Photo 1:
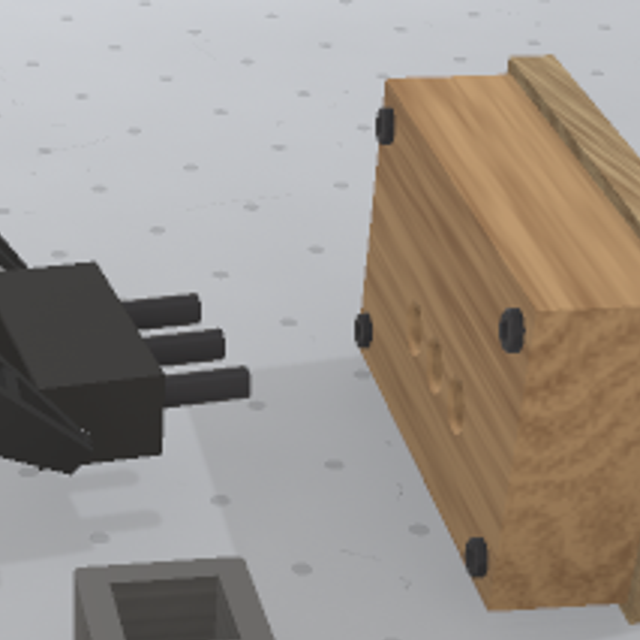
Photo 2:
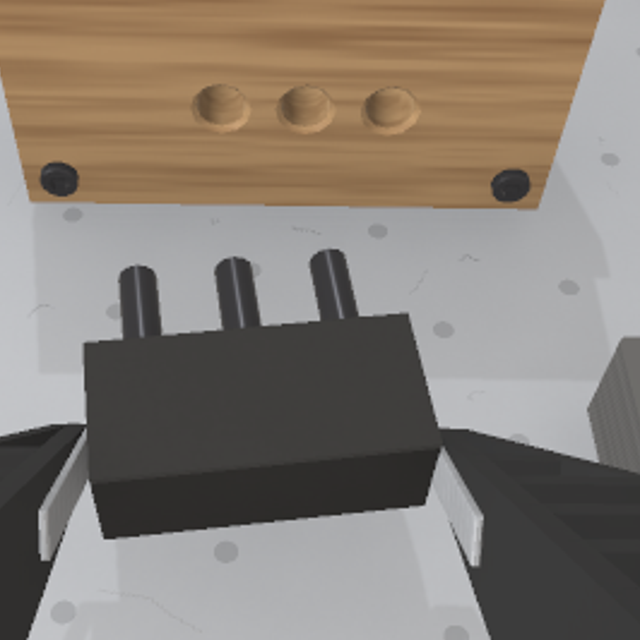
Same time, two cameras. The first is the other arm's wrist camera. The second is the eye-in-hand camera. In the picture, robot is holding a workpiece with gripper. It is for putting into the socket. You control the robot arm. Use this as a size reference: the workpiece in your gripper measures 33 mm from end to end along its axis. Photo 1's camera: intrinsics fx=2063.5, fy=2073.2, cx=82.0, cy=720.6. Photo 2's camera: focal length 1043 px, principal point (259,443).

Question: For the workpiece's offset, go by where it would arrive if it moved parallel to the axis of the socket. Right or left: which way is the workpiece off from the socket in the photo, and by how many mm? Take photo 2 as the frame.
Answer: Left, 9.6 mm
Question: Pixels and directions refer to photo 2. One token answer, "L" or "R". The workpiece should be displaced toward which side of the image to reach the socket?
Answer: R
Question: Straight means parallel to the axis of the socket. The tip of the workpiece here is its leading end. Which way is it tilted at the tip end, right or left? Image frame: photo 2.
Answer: left
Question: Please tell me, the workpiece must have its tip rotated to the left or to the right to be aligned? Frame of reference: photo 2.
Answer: To the right.
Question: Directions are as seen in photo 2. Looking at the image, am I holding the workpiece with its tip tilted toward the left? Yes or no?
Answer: Yes
